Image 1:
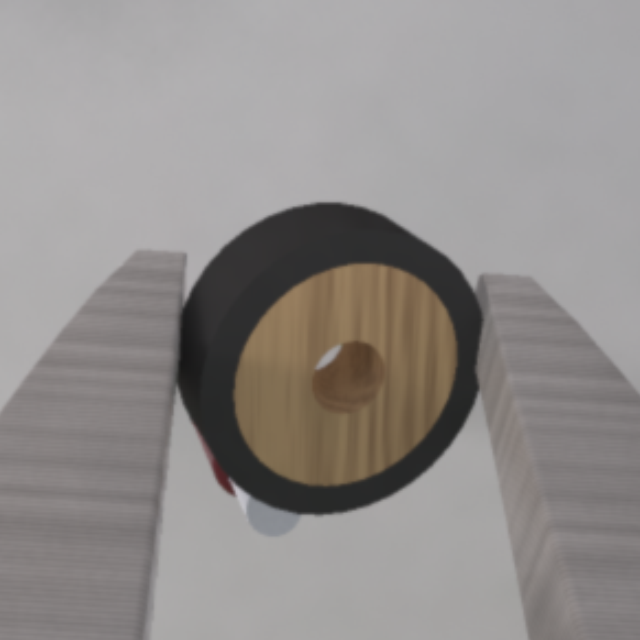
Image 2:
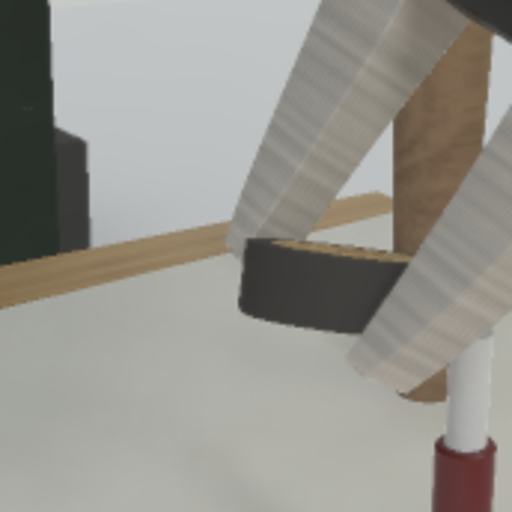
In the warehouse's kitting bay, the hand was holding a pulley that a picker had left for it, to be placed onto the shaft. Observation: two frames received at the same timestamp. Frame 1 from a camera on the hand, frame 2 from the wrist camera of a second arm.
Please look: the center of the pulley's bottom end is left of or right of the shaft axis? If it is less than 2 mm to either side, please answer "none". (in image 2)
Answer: left
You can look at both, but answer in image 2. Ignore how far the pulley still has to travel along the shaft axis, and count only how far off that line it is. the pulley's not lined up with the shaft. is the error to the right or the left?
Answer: to the left
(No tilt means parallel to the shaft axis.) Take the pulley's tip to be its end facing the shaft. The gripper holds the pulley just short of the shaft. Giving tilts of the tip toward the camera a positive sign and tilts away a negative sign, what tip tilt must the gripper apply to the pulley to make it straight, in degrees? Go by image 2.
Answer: -17.2°
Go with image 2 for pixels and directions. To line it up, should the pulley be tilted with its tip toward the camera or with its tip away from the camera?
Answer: Tilt it 17.2° with its tip away from the camera.
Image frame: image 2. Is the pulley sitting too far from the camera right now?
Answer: No
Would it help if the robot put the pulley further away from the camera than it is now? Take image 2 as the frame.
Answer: Yes
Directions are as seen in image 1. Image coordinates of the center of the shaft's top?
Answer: (274, 508)
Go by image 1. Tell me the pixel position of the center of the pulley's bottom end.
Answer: (310, 338)
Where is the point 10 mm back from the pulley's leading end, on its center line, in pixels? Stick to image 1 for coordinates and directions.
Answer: (342, 371)
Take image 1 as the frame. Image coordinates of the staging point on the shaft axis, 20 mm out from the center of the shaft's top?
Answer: (304, 564)
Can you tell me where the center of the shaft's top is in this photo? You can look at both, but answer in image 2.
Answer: (472, 331)
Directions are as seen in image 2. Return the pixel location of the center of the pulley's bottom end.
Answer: (348, 323)
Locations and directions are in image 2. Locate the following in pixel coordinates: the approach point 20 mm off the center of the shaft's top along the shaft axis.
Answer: (478, 224)
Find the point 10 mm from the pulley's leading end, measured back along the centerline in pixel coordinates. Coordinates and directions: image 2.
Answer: (355, 263)
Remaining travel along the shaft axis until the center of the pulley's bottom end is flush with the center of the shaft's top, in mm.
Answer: 5 mm
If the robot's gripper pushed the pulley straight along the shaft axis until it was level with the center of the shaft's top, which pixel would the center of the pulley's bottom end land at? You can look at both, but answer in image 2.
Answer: (347, 353)
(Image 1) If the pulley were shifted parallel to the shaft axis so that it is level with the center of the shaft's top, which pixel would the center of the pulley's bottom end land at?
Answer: (302, 331)
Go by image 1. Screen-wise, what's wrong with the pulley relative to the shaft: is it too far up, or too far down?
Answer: It's too far up on the screen.
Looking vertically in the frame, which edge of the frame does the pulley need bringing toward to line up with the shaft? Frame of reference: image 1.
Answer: The bottom edge
